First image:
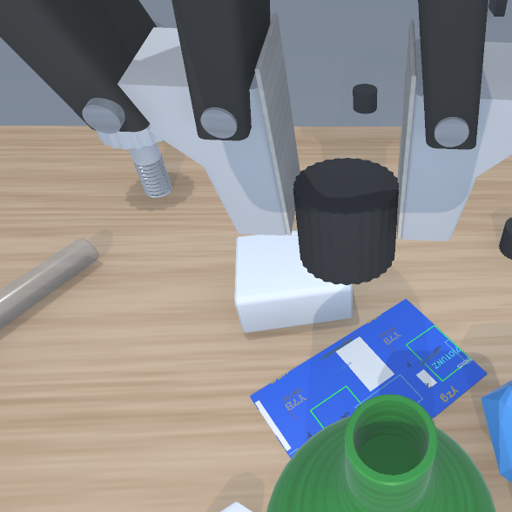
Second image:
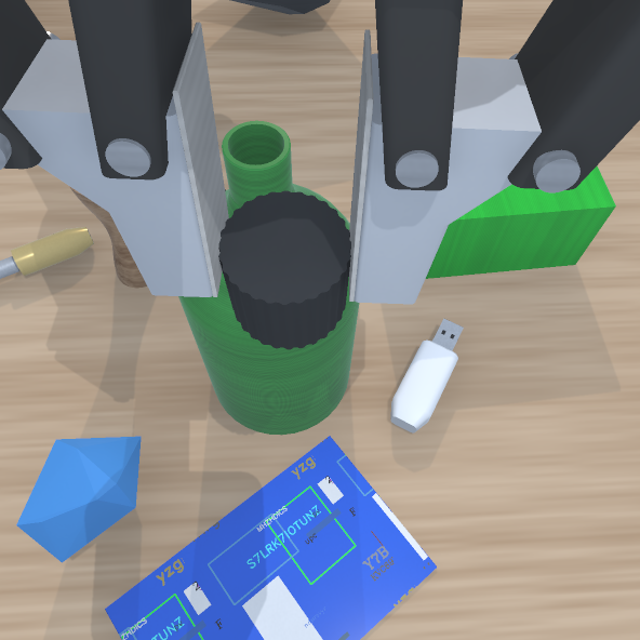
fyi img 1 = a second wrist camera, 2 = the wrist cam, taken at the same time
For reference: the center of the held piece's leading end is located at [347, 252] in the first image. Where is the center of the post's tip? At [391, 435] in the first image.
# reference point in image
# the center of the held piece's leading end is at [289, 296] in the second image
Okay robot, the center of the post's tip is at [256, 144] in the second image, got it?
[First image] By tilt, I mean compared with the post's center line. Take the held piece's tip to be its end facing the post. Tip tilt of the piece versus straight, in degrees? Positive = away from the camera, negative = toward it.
-4°
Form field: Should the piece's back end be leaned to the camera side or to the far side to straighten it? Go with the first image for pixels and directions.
The back end should be leaned 4° to the camera side.
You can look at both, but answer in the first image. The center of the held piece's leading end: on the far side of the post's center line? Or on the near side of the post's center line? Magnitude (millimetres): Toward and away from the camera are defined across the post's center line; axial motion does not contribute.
37.4 mm to the far side
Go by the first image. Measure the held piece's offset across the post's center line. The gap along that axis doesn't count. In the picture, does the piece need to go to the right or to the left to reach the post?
It needs to go to the right.
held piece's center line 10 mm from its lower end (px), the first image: [347, 212]
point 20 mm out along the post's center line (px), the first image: [398, 360]
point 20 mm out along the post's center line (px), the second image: [246, 58]
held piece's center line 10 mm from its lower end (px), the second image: [287, 266]
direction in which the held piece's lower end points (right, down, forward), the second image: [-0.03, 0.43, 0.90]
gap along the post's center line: 2.0 mm
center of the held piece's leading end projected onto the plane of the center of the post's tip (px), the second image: [289, 302]
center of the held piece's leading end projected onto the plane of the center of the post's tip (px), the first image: [348, 259]
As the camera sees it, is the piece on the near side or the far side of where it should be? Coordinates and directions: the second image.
the near side
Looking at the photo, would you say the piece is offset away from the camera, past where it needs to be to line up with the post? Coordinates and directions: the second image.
No
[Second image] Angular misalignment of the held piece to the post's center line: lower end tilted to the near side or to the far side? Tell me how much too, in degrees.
4 deg to the far side
